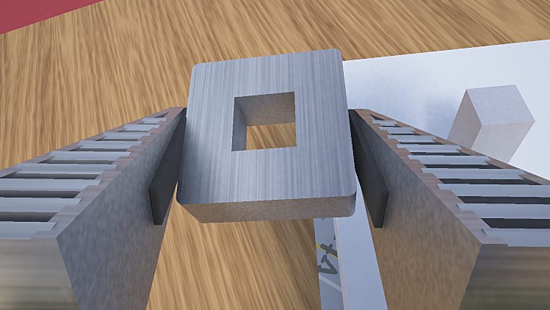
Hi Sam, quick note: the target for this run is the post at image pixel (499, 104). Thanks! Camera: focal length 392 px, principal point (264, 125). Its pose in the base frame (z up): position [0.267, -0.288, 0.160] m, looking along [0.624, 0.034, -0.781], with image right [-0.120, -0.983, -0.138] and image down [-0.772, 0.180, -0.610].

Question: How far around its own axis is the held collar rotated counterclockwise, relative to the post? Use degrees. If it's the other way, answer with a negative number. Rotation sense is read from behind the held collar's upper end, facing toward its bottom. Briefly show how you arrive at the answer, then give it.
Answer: Across its bottom, its midline runs from (203, 153) to (347, 143)
Matched to the post, that would run from (203, 155) to (347, 140)
So it's rolled about 2° clockwise
Final answer: -2

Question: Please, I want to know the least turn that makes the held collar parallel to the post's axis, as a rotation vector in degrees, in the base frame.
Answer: [3, 7, 0]

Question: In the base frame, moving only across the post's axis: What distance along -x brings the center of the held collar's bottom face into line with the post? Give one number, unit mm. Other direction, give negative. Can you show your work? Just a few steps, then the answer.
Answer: Move right ≈ 46.1 mm, along [-0.43, -0.90, 0.00]
Move farther from the camera ≈ 28.1 mm, along [0.90, -0.43, 0.00]
x: 46.1 × -0.43 + 28.1 × 0.9 = 5.5 mm
Final answer: -5.5

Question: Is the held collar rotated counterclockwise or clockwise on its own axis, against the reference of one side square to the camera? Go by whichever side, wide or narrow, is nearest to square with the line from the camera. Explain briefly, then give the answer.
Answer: Across its bottom, its midline runs from (203, 153) to (347, 143)
Square to the camera, that would run from (204, 172) to (342, 124)
So it's rolled about 17° clockwise
Final answer: clockwise

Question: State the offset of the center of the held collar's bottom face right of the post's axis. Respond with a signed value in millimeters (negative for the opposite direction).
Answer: -46.1

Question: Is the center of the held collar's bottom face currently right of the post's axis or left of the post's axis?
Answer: left

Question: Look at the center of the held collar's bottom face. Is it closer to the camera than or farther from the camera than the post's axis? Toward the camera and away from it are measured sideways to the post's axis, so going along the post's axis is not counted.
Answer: closer

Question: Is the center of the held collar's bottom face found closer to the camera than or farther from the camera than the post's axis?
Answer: closer

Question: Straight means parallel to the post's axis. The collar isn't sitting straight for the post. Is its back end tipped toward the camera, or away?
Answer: Toward
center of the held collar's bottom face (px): (273, 148)
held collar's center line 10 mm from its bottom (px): (265, 125)
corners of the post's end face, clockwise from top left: (466, 89), (515, 84), (535, 121), (482, 125)
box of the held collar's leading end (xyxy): [196, 82, 356, 224]
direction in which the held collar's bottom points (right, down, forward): [0.18, 0.50, 0.85]
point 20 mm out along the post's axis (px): (533, 37)
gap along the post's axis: 6.2 mm
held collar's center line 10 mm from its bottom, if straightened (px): (267, 120)
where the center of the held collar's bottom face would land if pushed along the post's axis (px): (276, 163)
